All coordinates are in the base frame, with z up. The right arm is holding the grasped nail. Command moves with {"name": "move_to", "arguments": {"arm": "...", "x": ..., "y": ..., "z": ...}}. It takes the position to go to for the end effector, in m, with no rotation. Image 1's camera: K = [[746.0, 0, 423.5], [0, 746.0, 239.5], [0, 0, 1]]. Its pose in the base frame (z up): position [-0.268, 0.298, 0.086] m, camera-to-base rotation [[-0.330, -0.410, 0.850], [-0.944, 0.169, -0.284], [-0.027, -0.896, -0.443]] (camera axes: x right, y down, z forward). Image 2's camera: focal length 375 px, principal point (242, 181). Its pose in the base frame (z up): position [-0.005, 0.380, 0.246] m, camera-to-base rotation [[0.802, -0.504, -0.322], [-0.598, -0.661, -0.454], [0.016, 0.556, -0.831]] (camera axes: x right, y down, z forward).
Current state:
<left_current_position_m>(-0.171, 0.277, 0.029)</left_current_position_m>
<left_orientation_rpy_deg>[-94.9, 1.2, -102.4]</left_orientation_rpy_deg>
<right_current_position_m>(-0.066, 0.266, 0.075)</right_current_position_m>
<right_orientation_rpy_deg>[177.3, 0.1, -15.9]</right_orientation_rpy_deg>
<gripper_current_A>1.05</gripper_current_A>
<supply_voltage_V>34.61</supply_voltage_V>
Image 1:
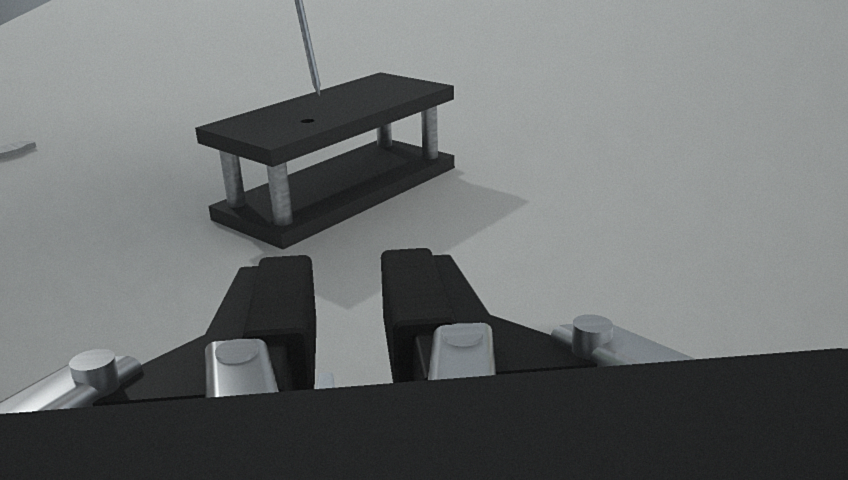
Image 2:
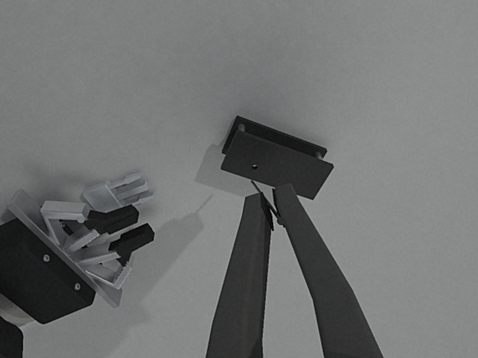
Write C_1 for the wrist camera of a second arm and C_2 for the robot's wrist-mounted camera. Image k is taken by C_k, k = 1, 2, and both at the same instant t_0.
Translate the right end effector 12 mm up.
{"name": "move_to", "arguments": {"arm": "right", "x": -0.066, "y": 0.266, "z": 0.087}}
